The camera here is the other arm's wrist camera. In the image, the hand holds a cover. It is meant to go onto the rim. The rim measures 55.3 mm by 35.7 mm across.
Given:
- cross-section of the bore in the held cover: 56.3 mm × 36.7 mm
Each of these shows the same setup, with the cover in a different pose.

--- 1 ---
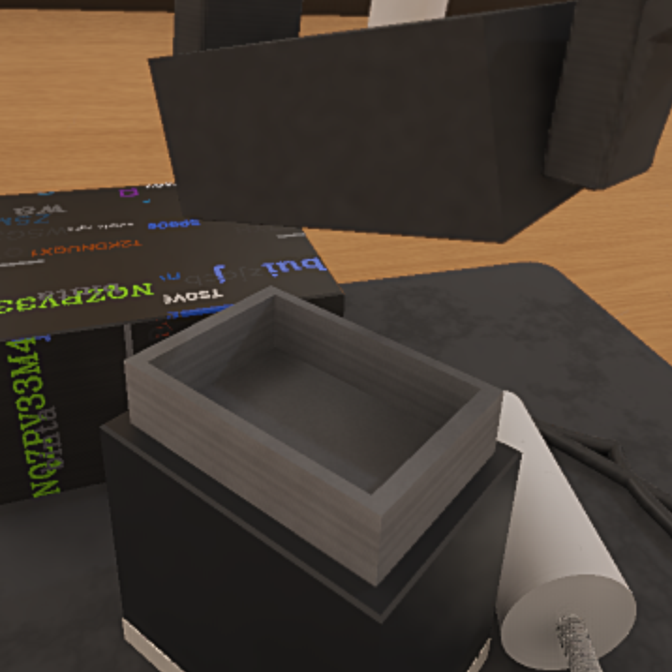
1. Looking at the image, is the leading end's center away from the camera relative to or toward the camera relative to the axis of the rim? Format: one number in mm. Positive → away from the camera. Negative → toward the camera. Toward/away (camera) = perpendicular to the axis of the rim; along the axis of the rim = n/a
+7.0

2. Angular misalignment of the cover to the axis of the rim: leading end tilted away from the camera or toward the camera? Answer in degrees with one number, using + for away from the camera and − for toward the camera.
-9

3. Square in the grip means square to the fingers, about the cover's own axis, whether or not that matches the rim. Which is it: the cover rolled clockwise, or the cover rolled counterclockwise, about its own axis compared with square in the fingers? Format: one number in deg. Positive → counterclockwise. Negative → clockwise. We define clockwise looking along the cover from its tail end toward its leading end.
0

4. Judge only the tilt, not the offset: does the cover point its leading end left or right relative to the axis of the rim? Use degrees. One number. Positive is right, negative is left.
+11

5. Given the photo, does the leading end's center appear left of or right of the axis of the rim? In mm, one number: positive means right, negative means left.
+12.6
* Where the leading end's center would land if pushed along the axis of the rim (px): (386, 355)

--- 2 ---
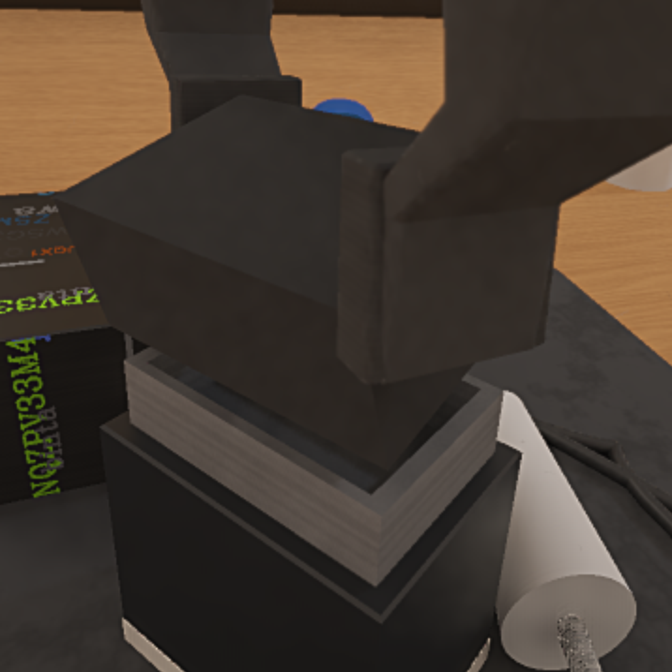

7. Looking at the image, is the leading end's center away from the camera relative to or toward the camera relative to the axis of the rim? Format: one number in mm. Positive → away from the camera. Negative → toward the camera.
+2.5

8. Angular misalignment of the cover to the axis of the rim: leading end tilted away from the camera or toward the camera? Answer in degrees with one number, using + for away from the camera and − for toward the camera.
+8

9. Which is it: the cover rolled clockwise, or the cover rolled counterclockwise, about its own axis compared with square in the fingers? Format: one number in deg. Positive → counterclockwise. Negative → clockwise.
+23

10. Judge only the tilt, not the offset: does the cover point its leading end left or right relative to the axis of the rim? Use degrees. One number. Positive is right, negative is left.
+11

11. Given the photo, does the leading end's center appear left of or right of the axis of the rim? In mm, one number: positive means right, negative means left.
0.0
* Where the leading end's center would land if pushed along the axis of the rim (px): (314, 367)

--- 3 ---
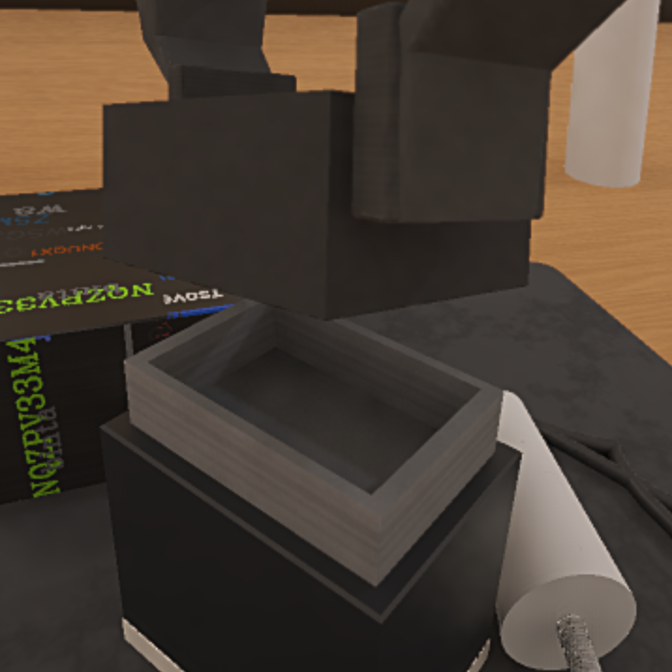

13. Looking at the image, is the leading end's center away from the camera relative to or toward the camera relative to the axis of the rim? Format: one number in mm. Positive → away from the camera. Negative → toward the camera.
+1.9

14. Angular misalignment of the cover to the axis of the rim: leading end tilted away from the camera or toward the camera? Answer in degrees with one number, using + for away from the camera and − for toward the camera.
-19

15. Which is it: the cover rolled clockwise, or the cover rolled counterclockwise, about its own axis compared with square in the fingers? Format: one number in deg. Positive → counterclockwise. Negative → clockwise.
+11

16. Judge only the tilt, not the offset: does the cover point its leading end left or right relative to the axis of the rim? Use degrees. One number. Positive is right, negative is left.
0

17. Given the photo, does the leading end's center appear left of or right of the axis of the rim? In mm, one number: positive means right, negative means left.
-2.1
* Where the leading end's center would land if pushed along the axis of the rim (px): (302, 369)

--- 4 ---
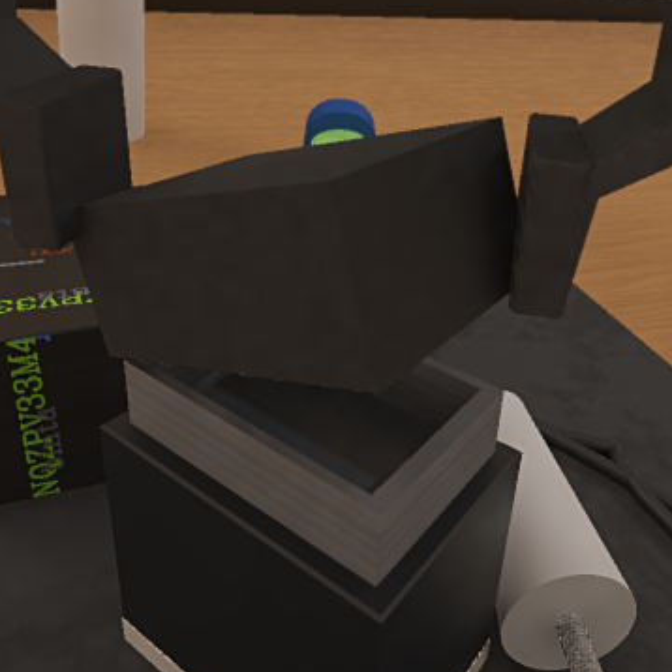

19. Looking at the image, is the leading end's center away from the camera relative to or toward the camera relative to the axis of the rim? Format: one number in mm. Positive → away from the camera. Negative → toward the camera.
-0.1

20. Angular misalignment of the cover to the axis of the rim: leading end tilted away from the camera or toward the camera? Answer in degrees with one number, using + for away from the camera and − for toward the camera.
-14

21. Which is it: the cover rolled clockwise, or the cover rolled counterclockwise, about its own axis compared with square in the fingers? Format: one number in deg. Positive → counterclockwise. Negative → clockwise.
-29

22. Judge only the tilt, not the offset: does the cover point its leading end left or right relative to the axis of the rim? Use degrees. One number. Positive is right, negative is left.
+15

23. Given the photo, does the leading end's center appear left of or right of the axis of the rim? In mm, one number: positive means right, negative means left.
-0.1
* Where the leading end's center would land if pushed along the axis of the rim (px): (313, 375)

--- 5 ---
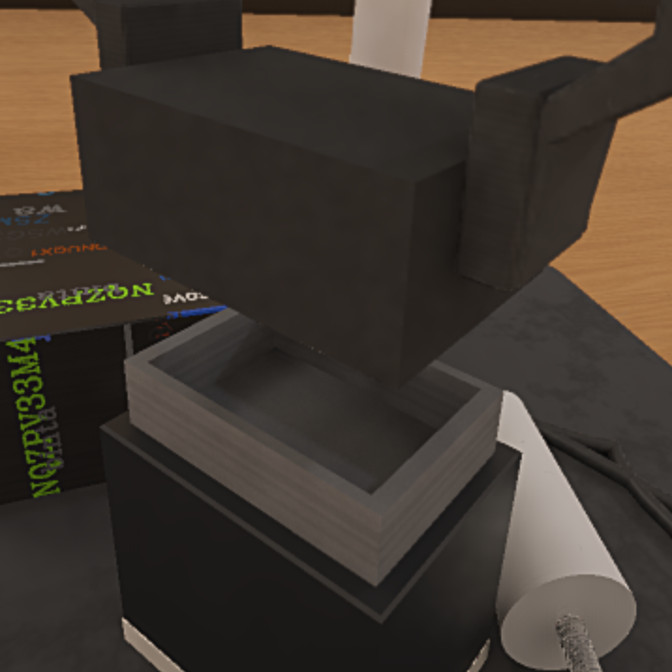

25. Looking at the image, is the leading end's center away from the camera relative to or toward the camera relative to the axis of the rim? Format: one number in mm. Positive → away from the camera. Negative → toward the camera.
0.0

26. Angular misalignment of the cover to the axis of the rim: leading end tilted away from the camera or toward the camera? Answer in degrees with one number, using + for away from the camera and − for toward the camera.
0

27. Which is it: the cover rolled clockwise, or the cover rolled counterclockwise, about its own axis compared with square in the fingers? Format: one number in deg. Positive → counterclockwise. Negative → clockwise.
0

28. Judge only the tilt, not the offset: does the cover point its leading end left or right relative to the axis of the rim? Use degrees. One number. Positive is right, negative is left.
0

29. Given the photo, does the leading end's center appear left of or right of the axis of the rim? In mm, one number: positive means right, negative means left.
0.0
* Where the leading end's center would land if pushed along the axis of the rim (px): (314, 375)

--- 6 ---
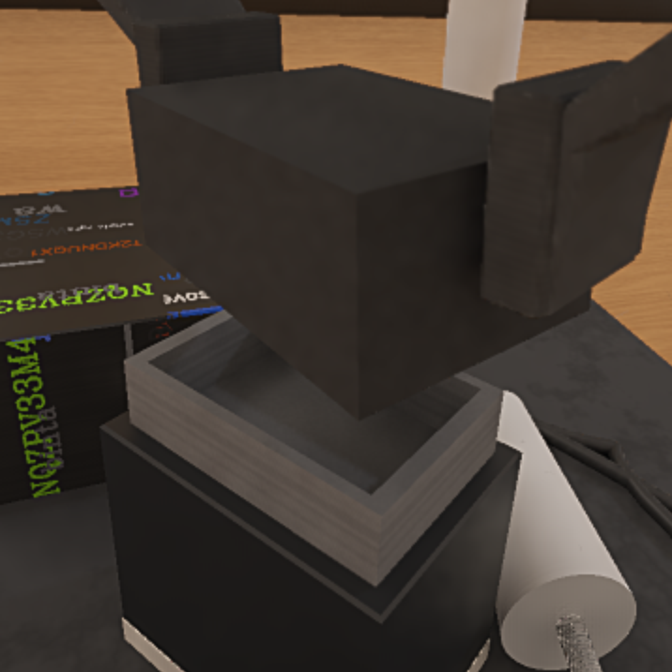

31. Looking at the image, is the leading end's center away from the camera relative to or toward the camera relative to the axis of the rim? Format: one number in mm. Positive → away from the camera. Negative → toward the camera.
-4.8

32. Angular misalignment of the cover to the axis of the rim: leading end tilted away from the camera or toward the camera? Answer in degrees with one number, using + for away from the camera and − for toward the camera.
-2

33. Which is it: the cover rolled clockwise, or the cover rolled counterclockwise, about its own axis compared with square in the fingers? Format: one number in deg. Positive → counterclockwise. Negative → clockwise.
-8

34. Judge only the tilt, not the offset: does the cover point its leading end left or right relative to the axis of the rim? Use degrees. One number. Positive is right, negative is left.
+3

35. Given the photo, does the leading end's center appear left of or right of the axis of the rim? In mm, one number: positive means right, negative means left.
+5.1
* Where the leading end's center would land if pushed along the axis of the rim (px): (343, 393)

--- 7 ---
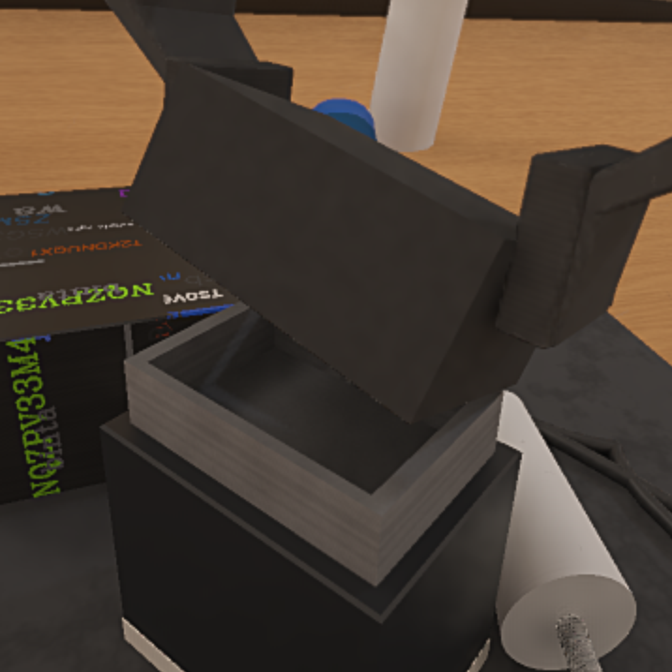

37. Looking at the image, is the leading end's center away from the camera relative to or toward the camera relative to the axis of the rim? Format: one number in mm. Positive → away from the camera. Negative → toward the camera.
+2.1

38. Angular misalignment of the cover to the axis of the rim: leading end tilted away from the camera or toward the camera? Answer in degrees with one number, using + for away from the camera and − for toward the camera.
-12

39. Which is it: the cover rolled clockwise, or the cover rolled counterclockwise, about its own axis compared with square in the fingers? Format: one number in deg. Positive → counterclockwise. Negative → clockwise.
+4

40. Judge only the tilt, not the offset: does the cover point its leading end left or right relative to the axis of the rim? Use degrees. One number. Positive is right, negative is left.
-23

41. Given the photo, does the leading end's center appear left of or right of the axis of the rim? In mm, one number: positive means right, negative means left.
+1.6
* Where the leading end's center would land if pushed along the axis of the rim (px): (323, 368)

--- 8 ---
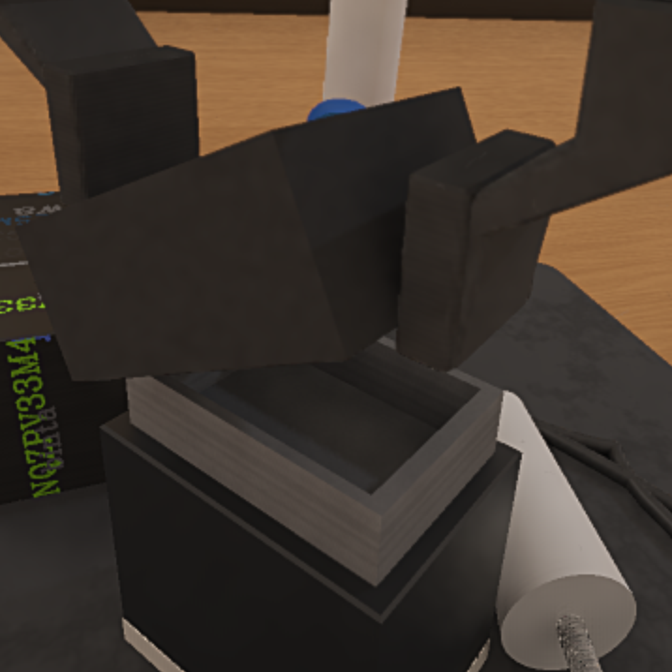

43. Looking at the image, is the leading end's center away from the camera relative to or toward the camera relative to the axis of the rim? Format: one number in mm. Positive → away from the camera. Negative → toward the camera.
-5.2

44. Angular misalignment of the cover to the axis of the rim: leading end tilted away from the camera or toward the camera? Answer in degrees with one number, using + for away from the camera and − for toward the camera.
-20

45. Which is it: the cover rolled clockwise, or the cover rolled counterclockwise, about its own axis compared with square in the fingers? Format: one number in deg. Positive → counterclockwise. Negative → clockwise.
-1

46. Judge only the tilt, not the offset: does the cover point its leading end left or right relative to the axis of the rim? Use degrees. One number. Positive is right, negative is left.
+19

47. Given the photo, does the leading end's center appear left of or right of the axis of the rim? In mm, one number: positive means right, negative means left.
-4.5
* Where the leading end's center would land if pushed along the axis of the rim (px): (286, 394)
